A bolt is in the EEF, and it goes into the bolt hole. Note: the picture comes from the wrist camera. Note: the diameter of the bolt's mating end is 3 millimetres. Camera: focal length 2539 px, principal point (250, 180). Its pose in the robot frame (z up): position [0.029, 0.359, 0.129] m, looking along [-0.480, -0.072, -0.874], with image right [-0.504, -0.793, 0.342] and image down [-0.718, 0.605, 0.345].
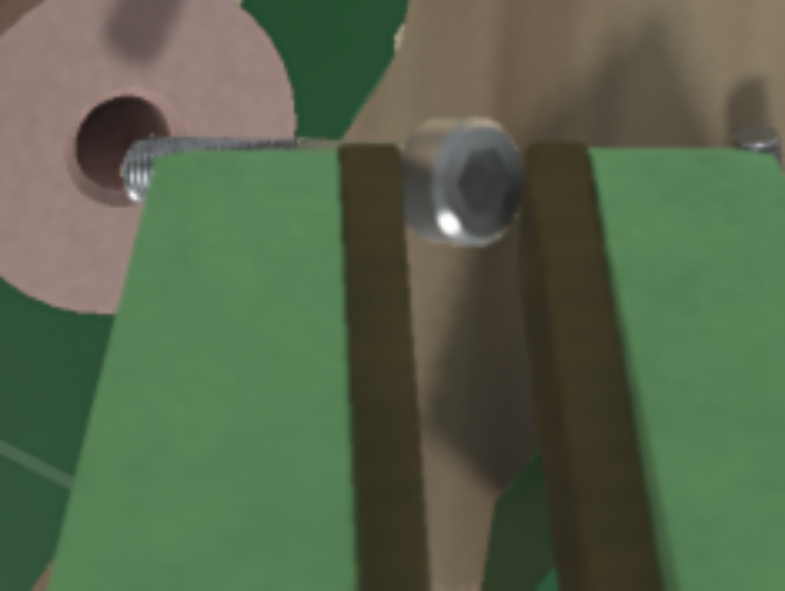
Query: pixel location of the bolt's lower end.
(148, 171)
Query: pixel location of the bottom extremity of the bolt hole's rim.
(127, 193)
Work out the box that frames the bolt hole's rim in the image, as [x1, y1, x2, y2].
[78, 100, 174, 194]
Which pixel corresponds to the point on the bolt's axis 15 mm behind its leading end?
(390, 179)
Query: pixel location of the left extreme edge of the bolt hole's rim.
(78, 153)
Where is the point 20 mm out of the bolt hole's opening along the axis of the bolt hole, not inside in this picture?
(288, 327)
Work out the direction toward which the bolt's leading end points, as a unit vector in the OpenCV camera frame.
[-0.64, -0.02, 0.77]
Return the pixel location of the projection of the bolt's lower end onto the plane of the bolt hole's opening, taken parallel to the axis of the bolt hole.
(114, 133)
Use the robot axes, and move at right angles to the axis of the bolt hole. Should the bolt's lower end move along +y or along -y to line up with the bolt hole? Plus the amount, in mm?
0 mm
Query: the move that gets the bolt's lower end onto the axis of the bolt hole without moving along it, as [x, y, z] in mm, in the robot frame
[-0.9, -0.1, 0.0]
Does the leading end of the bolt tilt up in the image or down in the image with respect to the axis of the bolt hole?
Down
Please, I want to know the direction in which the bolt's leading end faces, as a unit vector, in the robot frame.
[-0.03, 0.44, -0.90]
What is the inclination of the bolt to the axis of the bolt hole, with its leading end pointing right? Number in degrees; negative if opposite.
-21
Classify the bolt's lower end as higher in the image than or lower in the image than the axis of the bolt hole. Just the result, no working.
Higher
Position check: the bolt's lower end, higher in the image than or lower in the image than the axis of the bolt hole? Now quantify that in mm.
Higher, 1 mm
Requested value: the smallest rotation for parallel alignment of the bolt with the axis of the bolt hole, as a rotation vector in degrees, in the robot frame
[-26, -2, 0]
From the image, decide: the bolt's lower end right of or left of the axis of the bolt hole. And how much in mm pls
Left, 1 mm
